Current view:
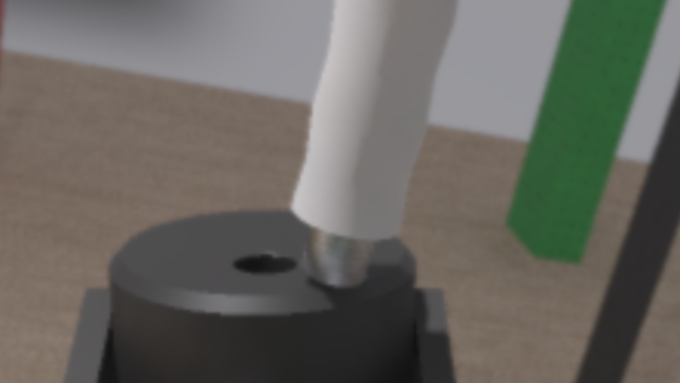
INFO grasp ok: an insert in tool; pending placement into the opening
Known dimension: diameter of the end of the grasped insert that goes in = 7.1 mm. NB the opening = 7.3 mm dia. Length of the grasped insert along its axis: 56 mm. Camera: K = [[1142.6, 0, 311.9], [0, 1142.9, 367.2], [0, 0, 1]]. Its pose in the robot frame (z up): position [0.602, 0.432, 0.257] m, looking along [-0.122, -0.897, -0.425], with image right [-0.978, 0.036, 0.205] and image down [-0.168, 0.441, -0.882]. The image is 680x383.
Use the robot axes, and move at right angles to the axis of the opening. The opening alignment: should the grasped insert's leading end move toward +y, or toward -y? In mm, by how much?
6.2 mm -y
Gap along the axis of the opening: 0.9 mm
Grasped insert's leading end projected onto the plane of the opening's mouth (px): (332, 280)
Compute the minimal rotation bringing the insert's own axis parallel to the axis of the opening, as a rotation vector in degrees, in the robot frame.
[5, 12, 0]
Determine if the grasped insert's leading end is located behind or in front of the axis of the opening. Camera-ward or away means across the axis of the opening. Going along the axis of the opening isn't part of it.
In front
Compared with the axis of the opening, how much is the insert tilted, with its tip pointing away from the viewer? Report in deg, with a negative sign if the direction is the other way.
4
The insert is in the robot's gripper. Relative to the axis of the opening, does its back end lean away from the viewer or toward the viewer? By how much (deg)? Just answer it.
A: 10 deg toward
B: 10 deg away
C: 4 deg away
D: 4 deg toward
D
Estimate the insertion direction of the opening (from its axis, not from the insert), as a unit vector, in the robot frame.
[-0.20, 0.05, -0.98]
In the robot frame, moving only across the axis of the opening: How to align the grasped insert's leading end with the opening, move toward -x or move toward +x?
+x
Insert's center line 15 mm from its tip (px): (364, 140)
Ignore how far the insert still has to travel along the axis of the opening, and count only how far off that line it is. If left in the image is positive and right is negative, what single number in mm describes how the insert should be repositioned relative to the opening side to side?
+7.4 mm
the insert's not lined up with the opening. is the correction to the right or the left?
to the left
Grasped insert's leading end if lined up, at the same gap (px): (265, 256)
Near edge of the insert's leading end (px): (333, 286)
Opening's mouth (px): (265, 263)
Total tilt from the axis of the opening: 13 deg
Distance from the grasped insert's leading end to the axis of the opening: 9.6 mm
